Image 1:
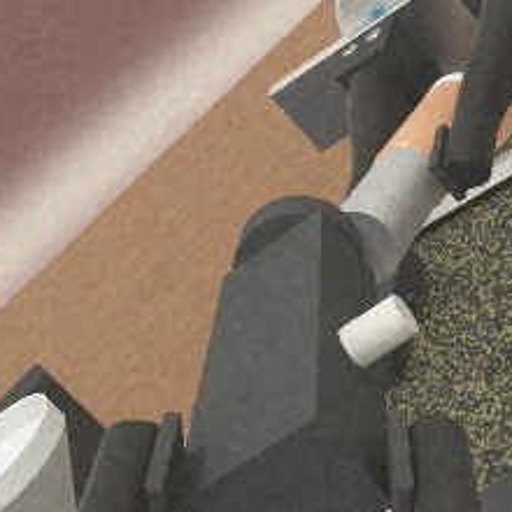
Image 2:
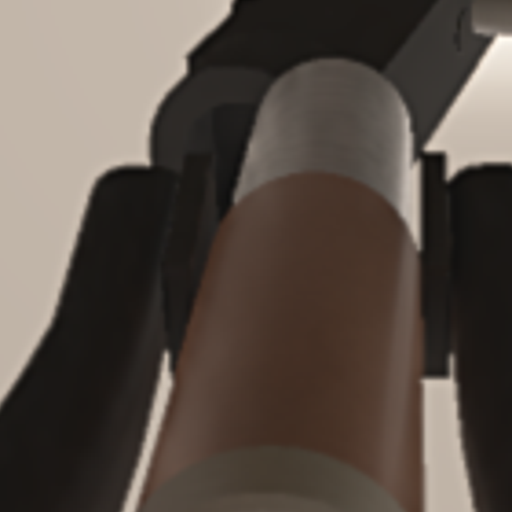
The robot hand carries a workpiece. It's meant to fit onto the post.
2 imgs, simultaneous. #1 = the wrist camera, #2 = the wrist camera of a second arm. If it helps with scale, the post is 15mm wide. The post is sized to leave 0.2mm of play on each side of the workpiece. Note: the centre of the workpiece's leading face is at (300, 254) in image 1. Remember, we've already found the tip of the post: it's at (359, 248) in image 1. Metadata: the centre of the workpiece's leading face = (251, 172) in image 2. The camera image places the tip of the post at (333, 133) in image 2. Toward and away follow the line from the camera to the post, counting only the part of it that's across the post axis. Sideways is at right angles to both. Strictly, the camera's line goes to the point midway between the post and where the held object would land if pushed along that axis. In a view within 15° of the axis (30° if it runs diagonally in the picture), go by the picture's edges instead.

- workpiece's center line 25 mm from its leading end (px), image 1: (295, 319)
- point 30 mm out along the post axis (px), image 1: (298, 334)
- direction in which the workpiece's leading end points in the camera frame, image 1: [0.03, -0.40, 0.92]
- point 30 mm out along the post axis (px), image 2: (344, 46)
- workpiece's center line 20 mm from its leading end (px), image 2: (323, 85)
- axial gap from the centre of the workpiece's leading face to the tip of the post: 4.1 mm
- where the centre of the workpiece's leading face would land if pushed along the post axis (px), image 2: (247, 187)
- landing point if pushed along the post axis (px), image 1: (308, 244)
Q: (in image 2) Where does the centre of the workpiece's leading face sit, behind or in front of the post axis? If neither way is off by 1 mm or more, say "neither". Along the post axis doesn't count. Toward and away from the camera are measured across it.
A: behind
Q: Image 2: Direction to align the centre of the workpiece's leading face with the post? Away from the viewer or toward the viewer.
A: toward
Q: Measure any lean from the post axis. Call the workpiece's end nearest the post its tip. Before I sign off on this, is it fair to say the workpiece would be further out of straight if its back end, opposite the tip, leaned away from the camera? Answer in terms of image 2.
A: No
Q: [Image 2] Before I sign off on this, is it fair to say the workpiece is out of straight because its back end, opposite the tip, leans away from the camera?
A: No
